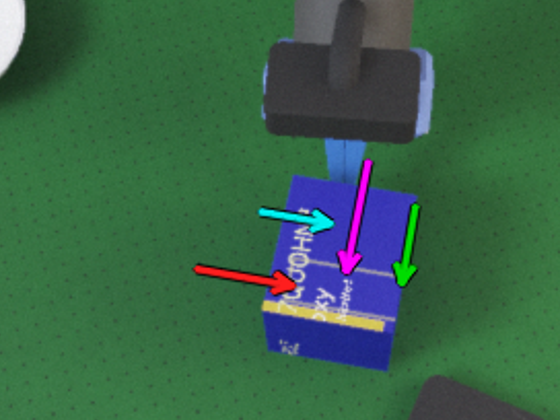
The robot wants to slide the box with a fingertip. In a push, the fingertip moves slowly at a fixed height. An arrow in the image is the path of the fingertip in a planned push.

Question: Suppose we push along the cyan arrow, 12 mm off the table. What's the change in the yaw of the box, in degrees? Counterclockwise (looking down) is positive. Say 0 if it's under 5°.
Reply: -19
